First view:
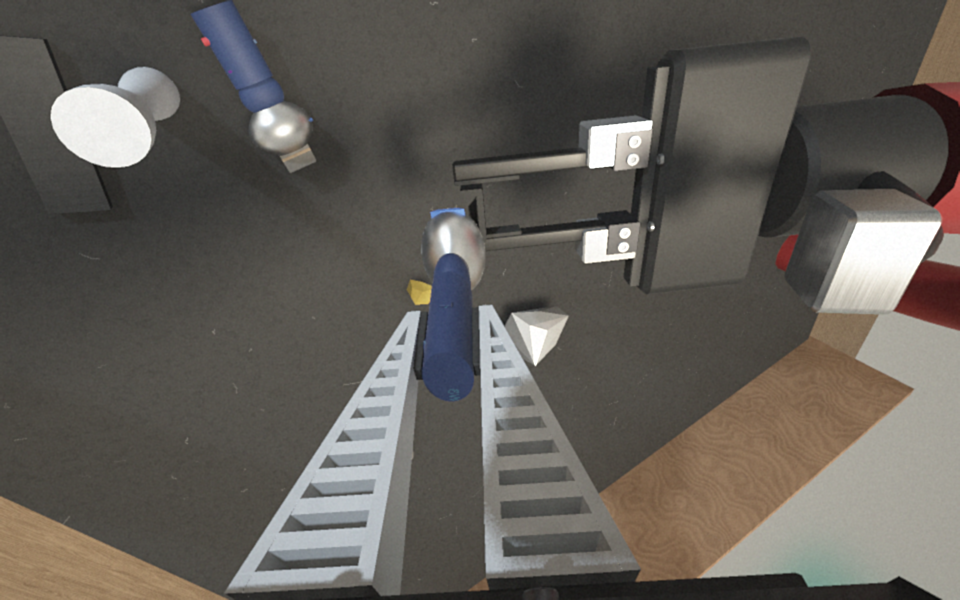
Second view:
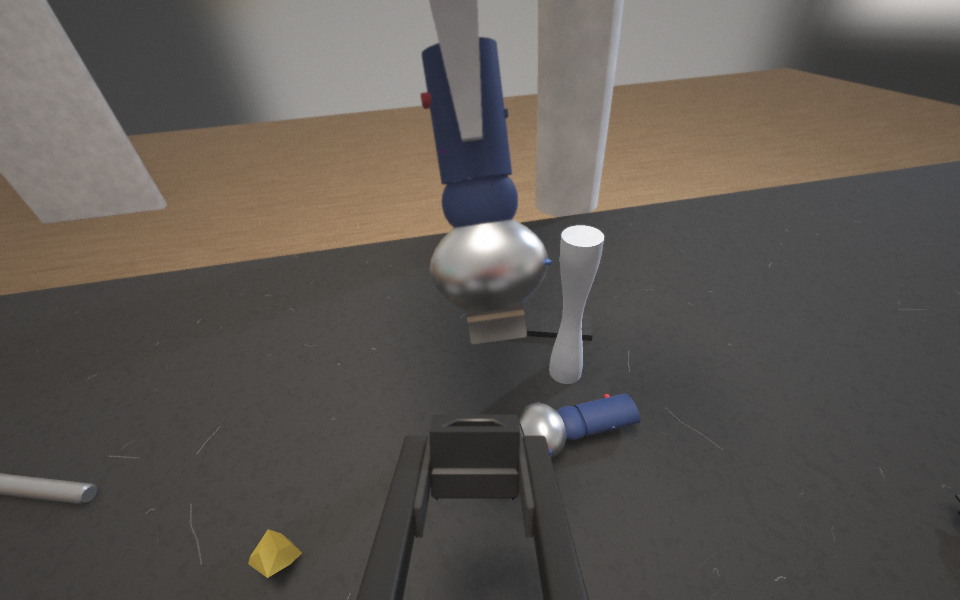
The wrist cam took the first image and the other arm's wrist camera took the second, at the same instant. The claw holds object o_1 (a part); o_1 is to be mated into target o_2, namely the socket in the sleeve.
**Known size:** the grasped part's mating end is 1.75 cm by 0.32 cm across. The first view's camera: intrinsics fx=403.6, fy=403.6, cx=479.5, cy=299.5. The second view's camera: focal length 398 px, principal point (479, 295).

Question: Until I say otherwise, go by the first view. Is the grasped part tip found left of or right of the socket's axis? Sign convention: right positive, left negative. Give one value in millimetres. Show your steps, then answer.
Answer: Leading end at (455, 223), socket at (473, 217)
Gap along the axis ≈ 24.7 mm
Pushed straight in, it lands at (457, 203)
Its miss has a component of 17.1 px left
Scale that way ≈ 2.08 px/mm
Offset = 17.1 / 2.08 = 8.2 mm
Final answer: -8.2
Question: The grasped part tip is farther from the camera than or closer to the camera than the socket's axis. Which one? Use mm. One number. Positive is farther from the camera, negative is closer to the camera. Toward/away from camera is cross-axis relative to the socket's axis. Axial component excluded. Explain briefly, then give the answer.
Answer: The first view: leading end at (455, 223), socket at (473, 217)
The second view: leading end at (498, 339), socket at (474, 422)
Let g be the gap along the axis, d the offset away from the first view's camera, and s the offset to the right in the first view
s ≈ -8.2 mm
In the first view it looks 2.6 mm out along the axis: 0.35 g + 0.93 d + 0.05 s = 2.6
In the second view it looks 24.9 mm out along the axis: 0.87 g + 0.09 d - 0.48 s = 24.9
Solving: g = 24.7 mm, d = -6.1 mm
Final answer: -6.1
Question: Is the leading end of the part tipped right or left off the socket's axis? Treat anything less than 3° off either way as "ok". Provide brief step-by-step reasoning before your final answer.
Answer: Leading end at (455, 223)
50 mm back along its center line: (451, 298)
If it were straight, that would be at (447, 281)
The difference has a component of 5.0 px right
At about 3.08 px/mm, that's 5.0 / 3.08 = 1.6 mm
Its back end leans asin(1.6 / 50) = 2° that way, so its leading end points left
Final answer: ok
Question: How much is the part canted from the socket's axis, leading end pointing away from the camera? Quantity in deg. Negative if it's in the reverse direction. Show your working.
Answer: If it were straight, the part would be seen about 22° from end-on
It's seen about 29° from end-on
Its back end leans 29 - 22 = 7° farther from the camera, so its leading end points closer to the camera
Final answer: -7
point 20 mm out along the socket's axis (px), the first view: (473, 233)
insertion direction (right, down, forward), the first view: [-0.01, -0.53, 0.85]
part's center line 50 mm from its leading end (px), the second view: (476, 175)
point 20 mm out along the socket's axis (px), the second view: (474, 361)
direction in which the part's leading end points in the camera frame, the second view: [0.14, 0.97, 0.20]
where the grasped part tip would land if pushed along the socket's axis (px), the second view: (498, 411)
